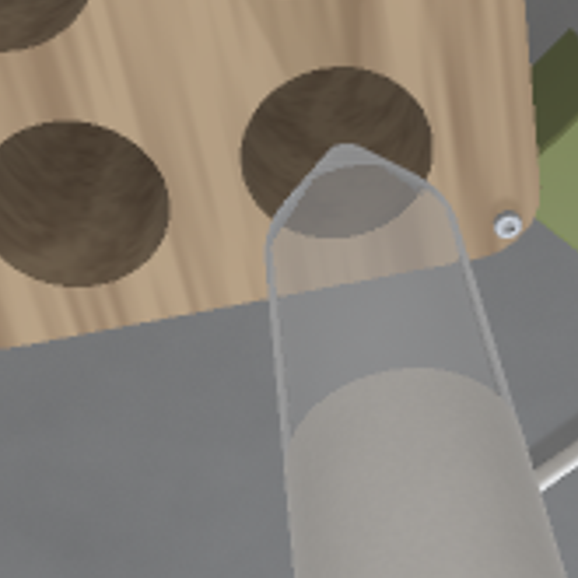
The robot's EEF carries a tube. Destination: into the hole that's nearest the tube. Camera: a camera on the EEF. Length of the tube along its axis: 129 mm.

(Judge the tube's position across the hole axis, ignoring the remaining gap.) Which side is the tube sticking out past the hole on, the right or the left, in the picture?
right

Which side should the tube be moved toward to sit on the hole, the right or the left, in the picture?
left

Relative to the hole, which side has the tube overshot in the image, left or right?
Right
